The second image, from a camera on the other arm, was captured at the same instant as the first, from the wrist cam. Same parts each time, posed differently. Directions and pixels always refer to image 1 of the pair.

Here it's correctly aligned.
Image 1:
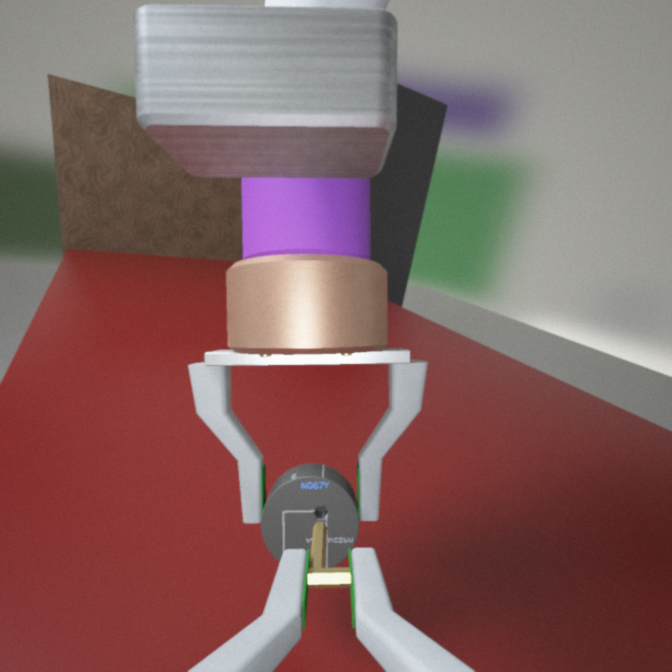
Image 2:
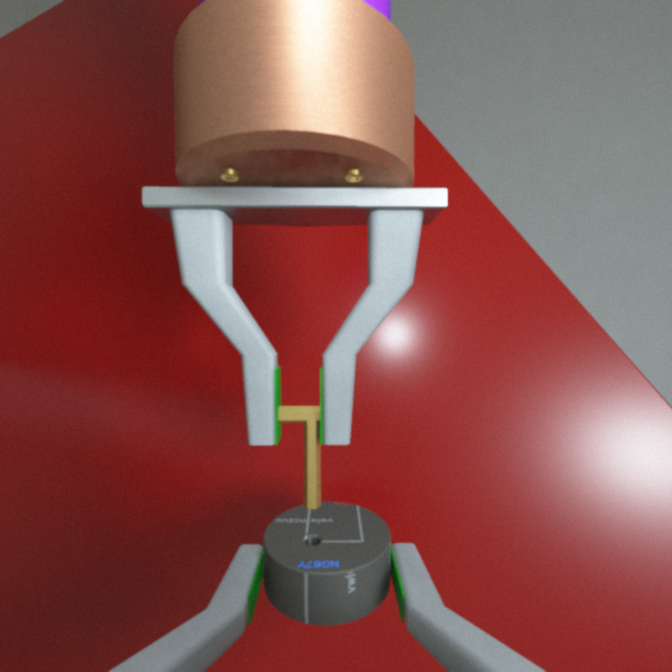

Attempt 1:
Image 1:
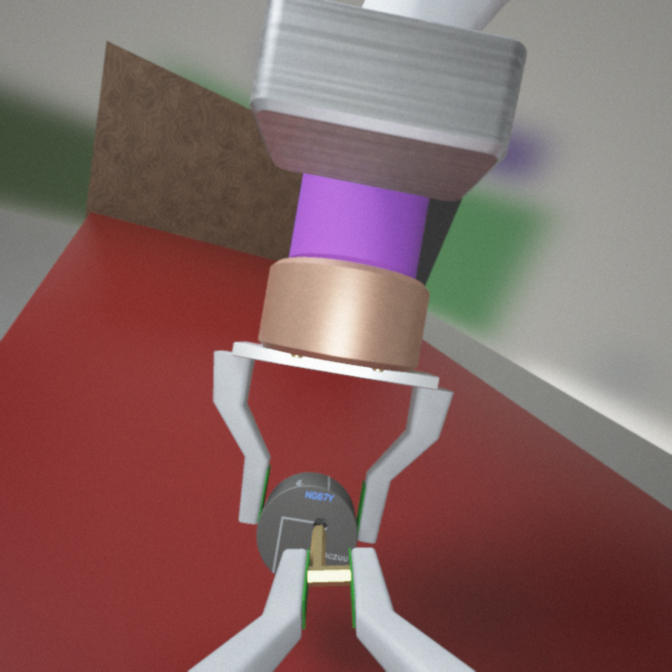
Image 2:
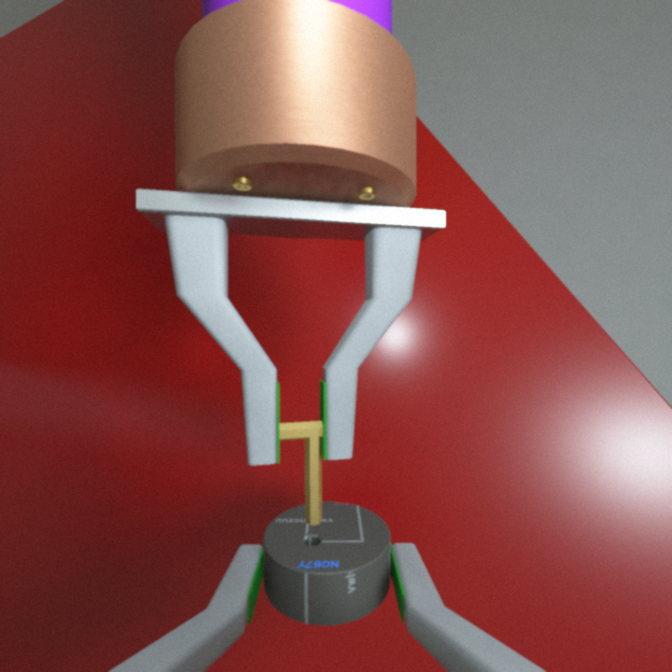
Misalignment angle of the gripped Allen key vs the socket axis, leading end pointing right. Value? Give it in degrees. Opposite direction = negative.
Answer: -0.3

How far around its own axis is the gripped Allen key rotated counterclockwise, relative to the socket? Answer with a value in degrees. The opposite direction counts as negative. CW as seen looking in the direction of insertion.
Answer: 10.4

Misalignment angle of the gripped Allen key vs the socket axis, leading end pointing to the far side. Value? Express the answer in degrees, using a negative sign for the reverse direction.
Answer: 2.6

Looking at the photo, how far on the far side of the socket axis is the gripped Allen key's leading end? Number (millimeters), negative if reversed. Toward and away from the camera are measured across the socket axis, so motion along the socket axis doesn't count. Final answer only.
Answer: -1.6
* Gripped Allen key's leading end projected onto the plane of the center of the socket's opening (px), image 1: (319, 522)
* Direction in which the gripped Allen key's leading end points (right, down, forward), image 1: [-0.03, 0.04, 1.00]

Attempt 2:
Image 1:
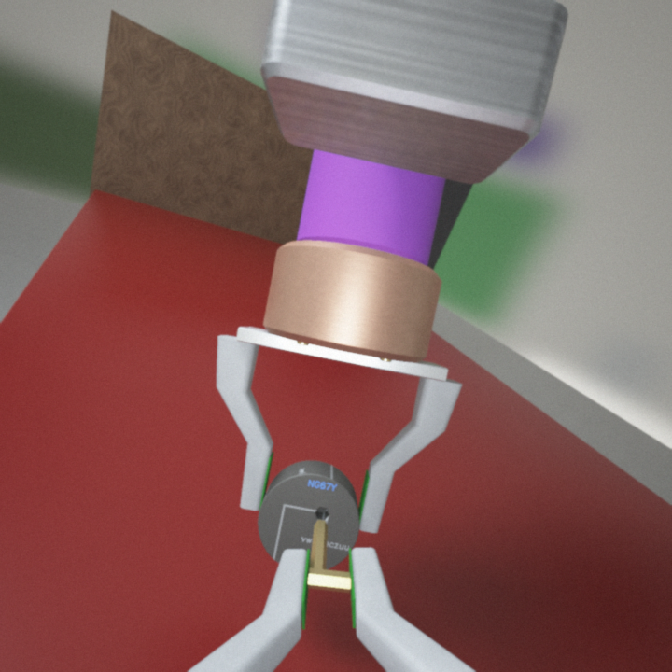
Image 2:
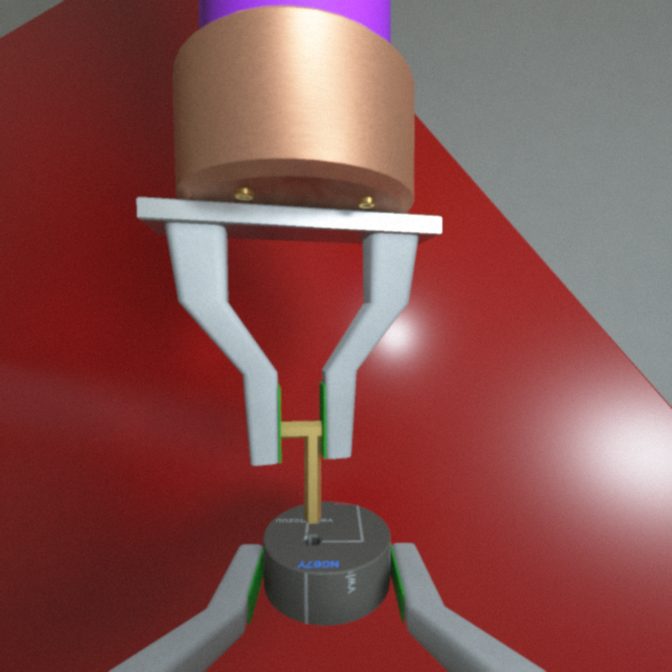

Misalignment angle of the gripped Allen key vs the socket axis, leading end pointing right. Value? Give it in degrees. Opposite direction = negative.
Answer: 0.3

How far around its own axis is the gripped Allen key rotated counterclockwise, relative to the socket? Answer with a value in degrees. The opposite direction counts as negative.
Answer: 4.4

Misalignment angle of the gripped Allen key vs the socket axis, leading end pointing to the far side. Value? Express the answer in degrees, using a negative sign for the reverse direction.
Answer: -1.0

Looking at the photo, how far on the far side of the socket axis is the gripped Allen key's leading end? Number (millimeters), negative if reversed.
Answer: 1.5
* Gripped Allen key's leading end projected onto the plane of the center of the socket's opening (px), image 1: (321, 518)
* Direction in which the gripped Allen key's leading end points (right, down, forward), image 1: [0.00, -0.06, 1.00]

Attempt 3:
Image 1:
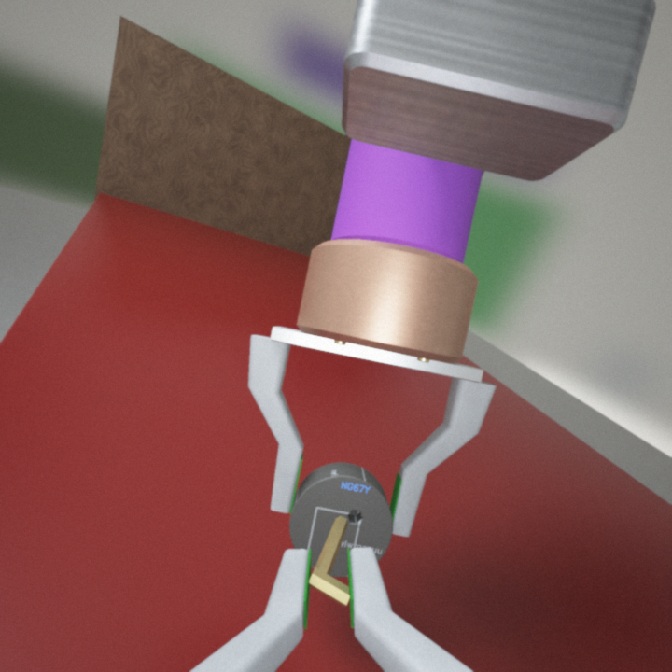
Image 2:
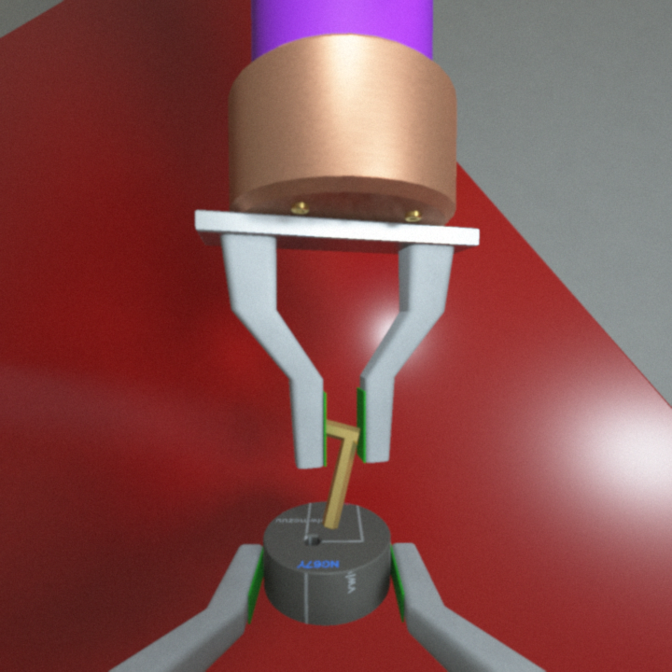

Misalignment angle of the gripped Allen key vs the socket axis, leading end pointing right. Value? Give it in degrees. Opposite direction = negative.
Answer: 16.4

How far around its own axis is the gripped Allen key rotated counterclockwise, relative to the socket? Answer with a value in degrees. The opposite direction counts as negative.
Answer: -11.3

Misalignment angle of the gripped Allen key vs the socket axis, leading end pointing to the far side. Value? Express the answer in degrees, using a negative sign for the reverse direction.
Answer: -6.0

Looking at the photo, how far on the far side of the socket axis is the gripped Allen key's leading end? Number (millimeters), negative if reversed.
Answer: -1.0
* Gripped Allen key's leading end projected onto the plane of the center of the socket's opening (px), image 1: (341, 516)
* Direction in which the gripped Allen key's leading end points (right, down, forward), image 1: [0.26, -0.15, 0.95]

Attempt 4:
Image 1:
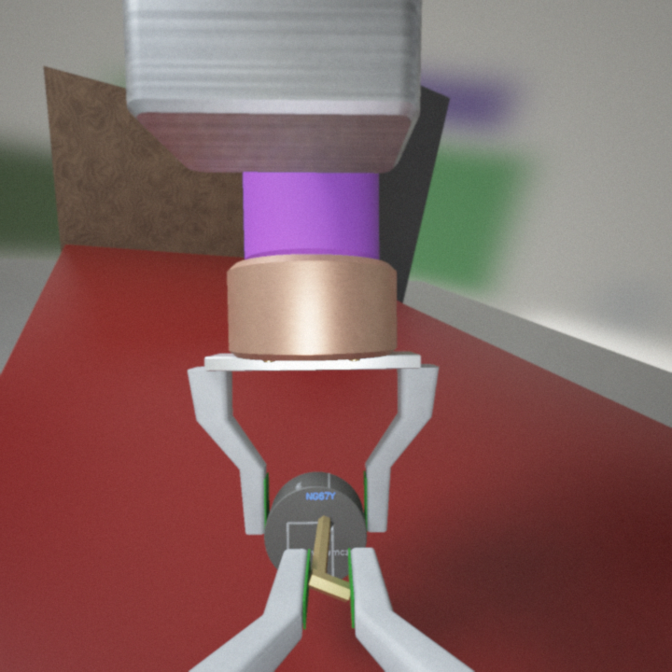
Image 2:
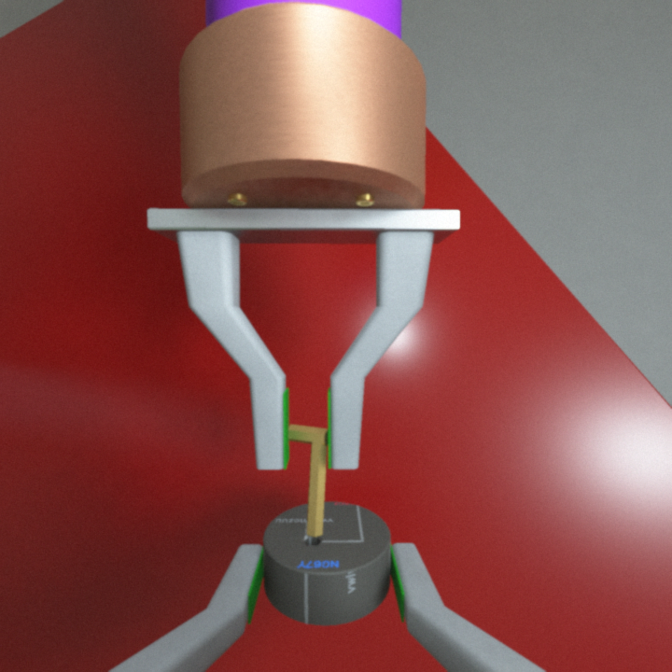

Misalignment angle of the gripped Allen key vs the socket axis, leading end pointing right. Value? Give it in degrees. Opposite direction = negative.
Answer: 2.8

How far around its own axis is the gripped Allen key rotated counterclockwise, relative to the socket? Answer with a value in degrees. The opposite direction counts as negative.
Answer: -22.8

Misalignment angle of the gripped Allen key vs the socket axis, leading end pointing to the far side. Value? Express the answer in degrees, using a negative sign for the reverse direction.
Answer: -5.9

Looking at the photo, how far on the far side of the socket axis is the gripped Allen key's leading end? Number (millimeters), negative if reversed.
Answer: -4.1
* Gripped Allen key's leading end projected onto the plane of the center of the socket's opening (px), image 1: (324, 515)
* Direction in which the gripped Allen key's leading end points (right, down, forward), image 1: [0.04, -0.14, 0.99]
